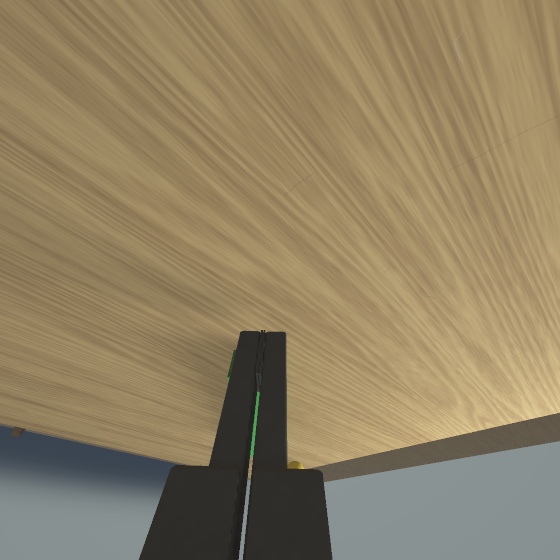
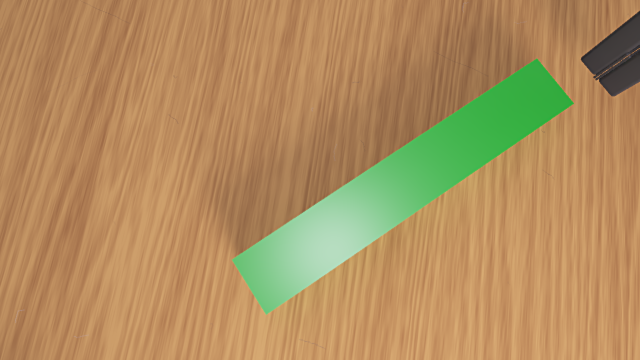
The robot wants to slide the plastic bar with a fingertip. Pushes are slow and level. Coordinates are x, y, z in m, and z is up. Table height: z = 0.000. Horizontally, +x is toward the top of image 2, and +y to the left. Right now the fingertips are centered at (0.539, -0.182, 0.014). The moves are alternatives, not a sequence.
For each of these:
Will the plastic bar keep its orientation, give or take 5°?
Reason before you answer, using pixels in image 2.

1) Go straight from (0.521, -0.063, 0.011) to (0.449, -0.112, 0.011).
Center of mass: (405, 182)
Path: (381, 103) to (485, 244)
Looking along the push, its line passes 0.014 m left of the center of mass.
Pushing on the left turns it clockwise.
Answer: No

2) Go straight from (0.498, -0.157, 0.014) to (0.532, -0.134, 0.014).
Center of mass: (405, 182)
Path: (569, 146) to (518, 83)
Looking along the push, its line passes 0.079 m right of the center of mass.
Pushing on the right turns it counterclockwise.
Answer: No

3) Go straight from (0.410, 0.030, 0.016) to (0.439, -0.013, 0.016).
Center of mass: (405, 182)
Path: (186, 331) to (282, 266)
The line of the push goes through the center of mass.
That leaves almost no lever to turn it.
Answer: Yes

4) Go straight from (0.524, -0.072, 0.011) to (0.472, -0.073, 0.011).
Center of mass: (405, 182)
Path: (399, 98) to (404, 197)
Looking along the push, its line passes 0.001 m right of the center of mass.
That leaves almost no lever to turn it.
Answer: Yes
